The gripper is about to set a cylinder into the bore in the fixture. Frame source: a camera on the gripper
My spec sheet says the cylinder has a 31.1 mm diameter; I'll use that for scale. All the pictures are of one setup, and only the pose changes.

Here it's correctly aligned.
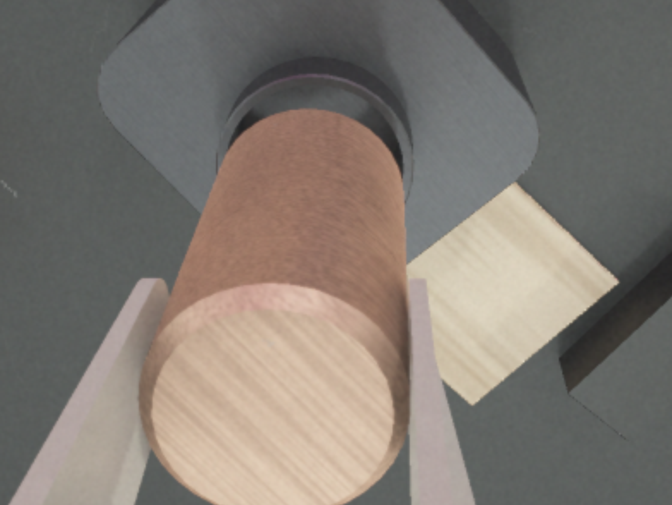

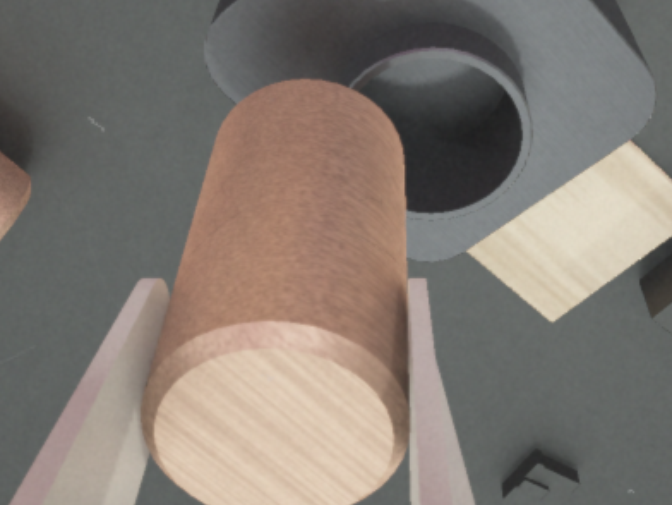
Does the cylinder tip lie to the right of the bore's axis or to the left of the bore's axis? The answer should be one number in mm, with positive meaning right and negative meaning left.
-20.6
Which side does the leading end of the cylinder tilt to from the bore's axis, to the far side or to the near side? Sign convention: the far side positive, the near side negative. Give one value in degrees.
0
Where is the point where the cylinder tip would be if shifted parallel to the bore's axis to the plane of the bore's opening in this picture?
(313, 129)

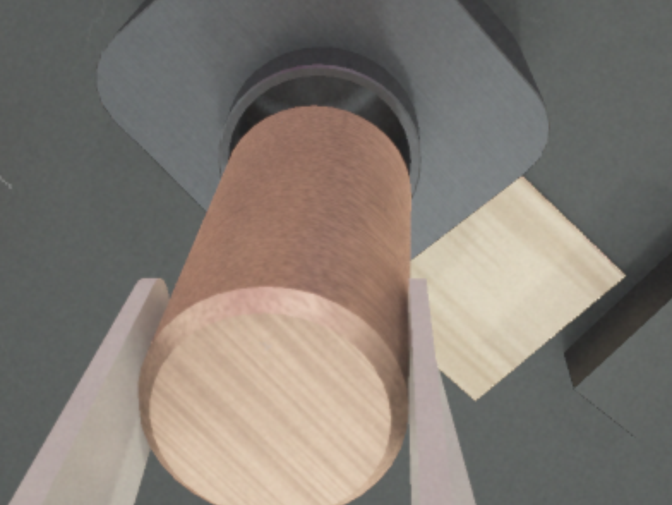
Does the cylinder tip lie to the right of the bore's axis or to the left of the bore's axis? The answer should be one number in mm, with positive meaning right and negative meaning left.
0.4
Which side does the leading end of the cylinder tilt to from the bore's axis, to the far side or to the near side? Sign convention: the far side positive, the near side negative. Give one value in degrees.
-1
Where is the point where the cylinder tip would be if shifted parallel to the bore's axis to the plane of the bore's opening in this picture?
(320, 174)

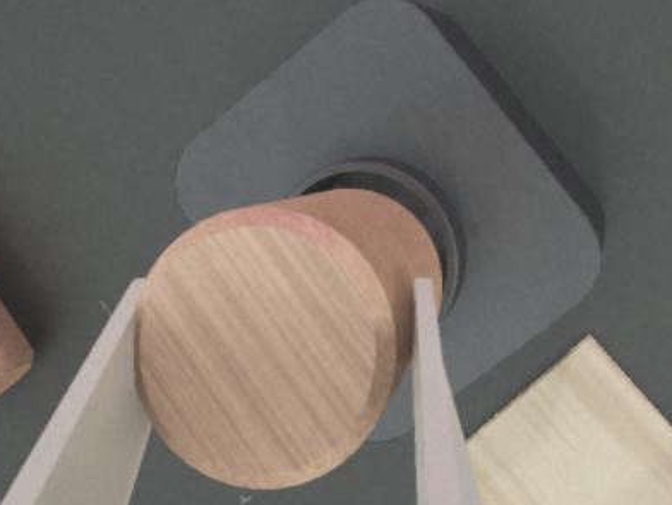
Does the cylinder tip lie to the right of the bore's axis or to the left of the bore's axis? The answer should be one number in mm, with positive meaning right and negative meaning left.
0.6
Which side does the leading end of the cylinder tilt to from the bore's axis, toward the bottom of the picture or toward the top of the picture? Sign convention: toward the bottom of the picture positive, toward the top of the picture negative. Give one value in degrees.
4
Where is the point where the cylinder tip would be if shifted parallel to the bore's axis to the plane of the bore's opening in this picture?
(362, 273)

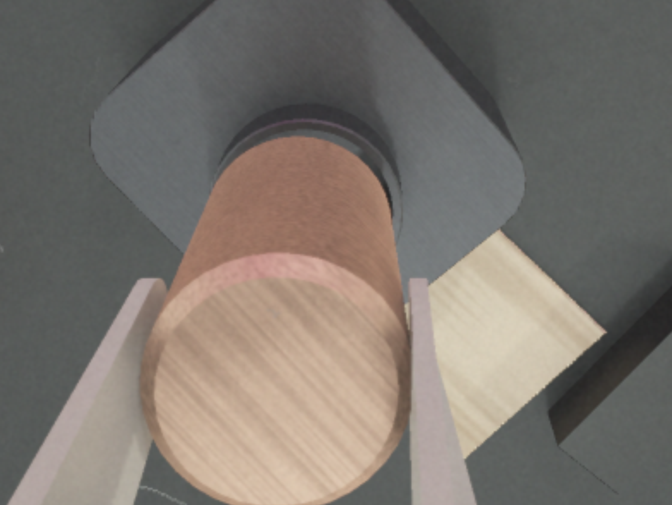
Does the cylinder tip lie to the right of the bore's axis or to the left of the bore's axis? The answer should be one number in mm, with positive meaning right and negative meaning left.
-0.9
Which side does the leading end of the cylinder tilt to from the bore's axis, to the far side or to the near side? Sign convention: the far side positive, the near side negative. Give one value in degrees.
4
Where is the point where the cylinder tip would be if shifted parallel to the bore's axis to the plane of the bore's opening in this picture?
(302, 202)
